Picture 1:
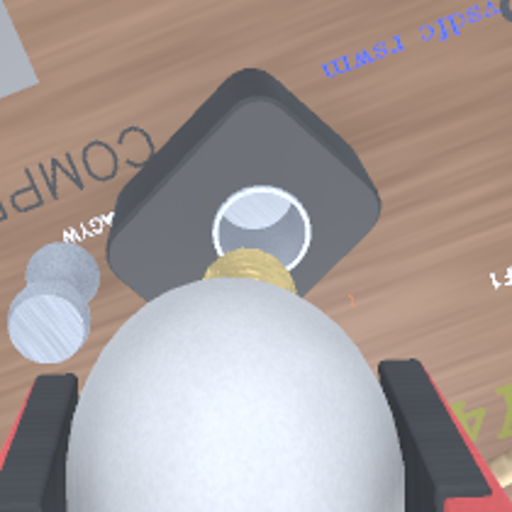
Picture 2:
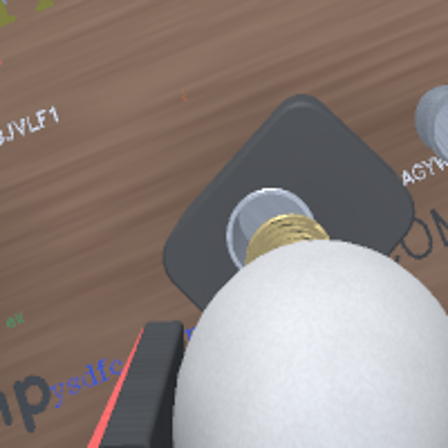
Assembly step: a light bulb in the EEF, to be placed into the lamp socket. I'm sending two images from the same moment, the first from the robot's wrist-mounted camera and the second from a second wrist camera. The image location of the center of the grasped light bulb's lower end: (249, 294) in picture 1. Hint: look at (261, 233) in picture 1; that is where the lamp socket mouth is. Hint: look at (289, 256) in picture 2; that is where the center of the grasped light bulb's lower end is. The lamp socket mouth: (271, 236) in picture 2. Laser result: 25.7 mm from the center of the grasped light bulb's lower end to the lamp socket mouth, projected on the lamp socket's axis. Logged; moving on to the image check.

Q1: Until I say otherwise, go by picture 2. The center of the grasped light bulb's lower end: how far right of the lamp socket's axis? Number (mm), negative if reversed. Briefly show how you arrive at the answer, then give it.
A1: Leading end at (289, 256), lamp socket at (271, 236)
Gap along the axis ≈ 25.7 mm
Pushed straight in, it lands at (289, 228)
Its miss has a component of 17.6 px right
Scale that way ≈ 3.06 px/mm
Offset = 17.6 / 3.06 = 5.8 mm
Answer: 5.8
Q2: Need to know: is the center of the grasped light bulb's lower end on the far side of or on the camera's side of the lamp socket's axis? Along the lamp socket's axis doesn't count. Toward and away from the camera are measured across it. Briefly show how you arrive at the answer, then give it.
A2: Picture 2: leading end at (289, 256), lamp socket at (271, 236)
Picture 1: leading end at (249, 294), lamp socket at (261, 233)
Let g be the gap along the axis, d the offset away from picture 2's camera, and s the offset to the right in picture 2
s ≈ 5.8 mm
In picture 2 it looks 4.4 mm out along the axis: 0.29 g + 0.96 d - 0.04 s = 4.4
In picture 1 it looks 14.1 mm out along the axis: 0.5 g - 0.83 d - 0.23 s = 14.1
Solving: g = 25.9 mm, d = -3.0 mm
Answer: Camera's side
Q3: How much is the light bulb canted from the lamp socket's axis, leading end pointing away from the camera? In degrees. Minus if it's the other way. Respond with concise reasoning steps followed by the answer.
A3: Leading end at (289, 256)
50 mm back along its center line: (317, 373)
If it were straight, that would be at (286, 340)
The difference has a component of 32.1 px away from the camera
At about 5.2 px/mm, that's 32.1 / 5.2 = 6.2 mm
Its back end leans asin(6.2 / 50) = 7° that way, so its leading end points towards the camera
Answer: -7
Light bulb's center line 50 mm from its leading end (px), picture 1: (236, 421)
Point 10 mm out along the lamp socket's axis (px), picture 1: (265, 252)
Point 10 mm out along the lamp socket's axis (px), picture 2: (270, 246)
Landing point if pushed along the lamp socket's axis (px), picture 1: (241, 241)
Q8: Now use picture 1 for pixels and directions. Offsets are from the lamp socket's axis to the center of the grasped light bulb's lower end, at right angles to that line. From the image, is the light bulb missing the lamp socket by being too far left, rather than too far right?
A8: Yes
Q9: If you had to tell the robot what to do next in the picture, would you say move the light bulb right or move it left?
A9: I'd say move it right.
